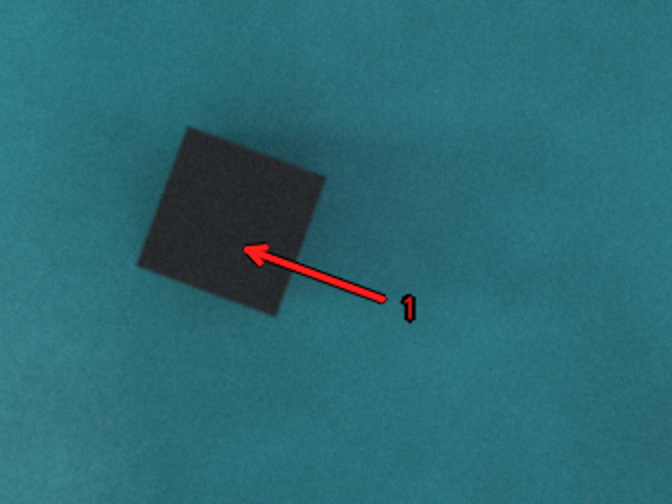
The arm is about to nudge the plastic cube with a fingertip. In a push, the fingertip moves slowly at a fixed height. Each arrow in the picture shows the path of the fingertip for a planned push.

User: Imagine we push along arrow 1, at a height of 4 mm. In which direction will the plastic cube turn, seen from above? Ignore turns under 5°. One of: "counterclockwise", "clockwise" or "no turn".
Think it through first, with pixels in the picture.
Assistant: The push goes from (382, 299) to (247, 249).
In the picture, it goes mostly left.
The center of mass is at (231, 217).
The push's line passes below the center of mass.
Pushing left, below the center of mass, turns it clockwise.
Answer: clockwise
